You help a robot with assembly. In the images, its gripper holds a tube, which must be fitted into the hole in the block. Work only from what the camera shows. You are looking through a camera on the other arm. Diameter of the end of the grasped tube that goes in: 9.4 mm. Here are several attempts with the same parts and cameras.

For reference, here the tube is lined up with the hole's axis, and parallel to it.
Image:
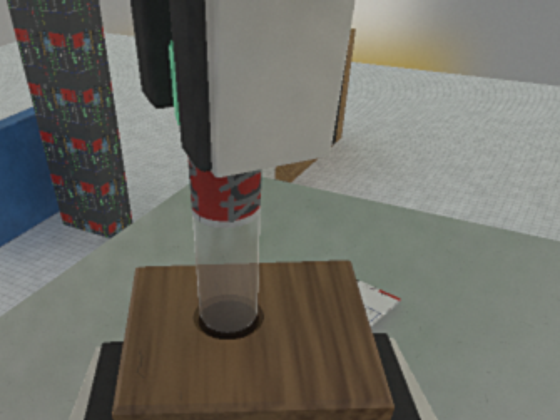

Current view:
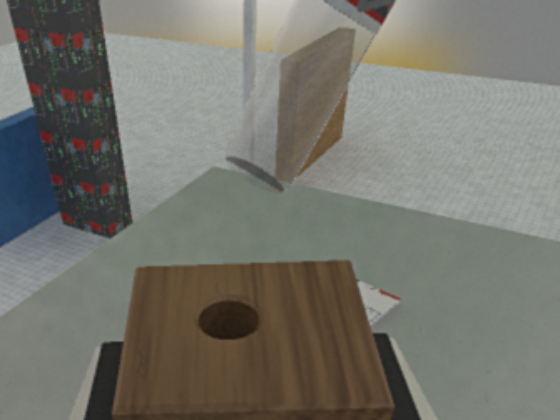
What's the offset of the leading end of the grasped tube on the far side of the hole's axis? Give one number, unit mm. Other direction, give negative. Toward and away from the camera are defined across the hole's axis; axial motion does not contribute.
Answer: -2.0
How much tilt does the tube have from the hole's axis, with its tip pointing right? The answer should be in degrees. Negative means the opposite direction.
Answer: -27
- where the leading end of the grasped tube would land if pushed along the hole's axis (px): (252, 323)
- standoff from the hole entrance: 24.7 mm

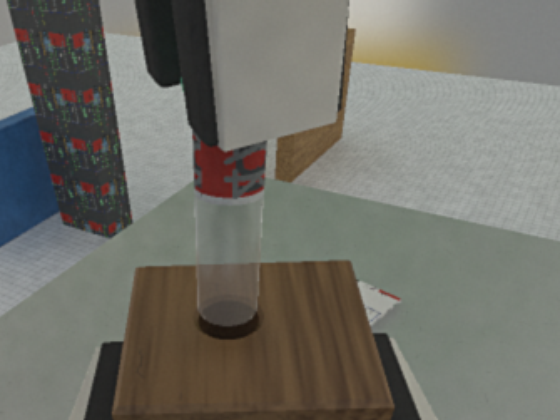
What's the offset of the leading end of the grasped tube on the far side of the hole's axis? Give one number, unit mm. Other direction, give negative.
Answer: -1.8
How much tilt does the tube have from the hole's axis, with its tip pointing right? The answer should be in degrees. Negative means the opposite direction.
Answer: -2
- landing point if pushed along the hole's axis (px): (227, 323)
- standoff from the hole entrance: 2.4 mm

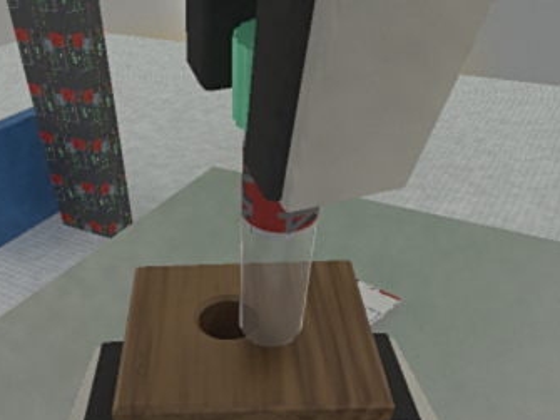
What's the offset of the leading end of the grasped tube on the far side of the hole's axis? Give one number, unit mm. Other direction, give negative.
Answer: -6.0
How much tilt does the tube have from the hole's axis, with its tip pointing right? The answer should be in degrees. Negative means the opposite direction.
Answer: -1
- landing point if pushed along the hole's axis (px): (269, 341)
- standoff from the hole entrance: 2.9 mm

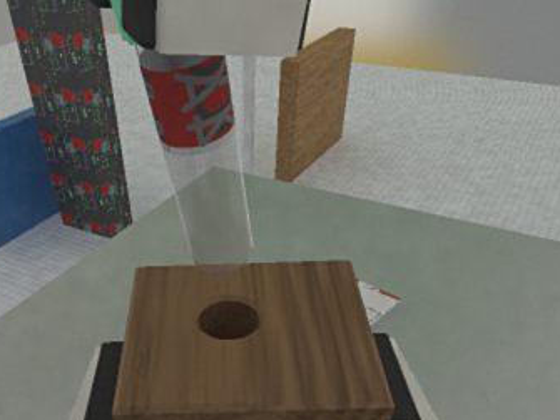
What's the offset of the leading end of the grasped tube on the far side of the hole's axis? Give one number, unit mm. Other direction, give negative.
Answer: 1.6
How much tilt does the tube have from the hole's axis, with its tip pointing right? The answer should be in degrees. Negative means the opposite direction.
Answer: 8
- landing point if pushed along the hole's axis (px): (224, 310)
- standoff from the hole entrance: 10.7 mm

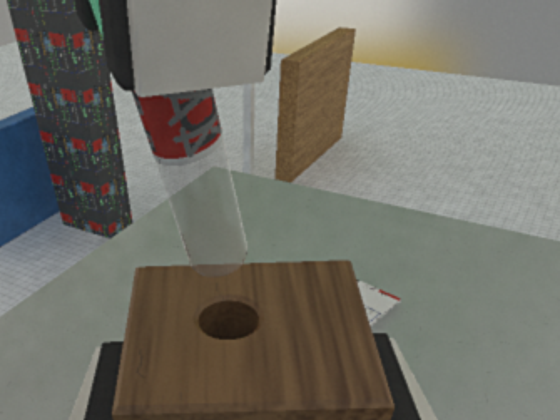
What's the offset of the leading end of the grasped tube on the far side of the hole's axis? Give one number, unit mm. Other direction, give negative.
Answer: 4.3
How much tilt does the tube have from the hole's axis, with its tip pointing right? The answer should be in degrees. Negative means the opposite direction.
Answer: 11
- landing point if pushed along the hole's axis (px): (221, 300)
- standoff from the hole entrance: 8.1 mm

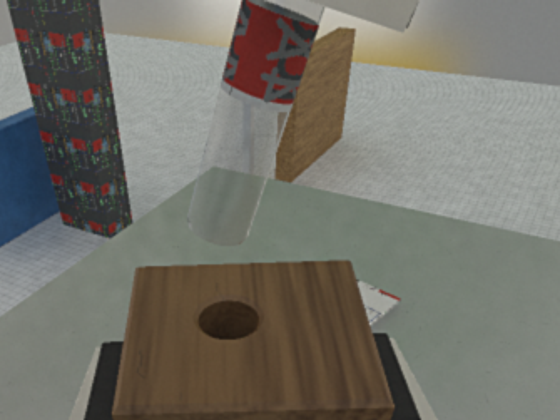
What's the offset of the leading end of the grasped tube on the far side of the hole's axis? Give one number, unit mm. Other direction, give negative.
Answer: 3.8
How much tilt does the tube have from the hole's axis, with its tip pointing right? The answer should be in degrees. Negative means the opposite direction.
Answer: -18
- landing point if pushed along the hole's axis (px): (219, 301)
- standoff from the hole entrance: 13.3 mm

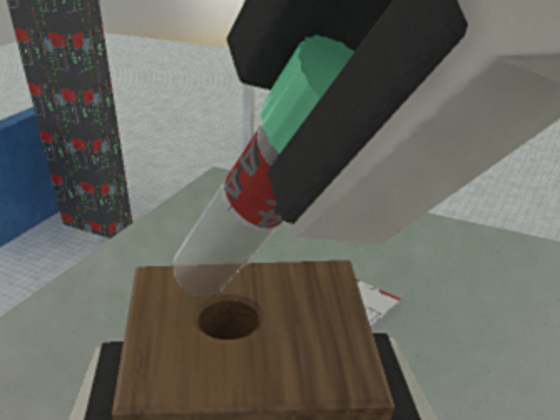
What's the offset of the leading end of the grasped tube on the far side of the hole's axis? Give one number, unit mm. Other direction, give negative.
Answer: 5.4
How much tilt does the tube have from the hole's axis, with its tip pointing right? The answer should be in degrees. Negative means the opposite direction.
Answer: -27
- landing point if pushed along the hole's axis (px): (199, 297)
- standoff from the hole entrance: 4.5 mm
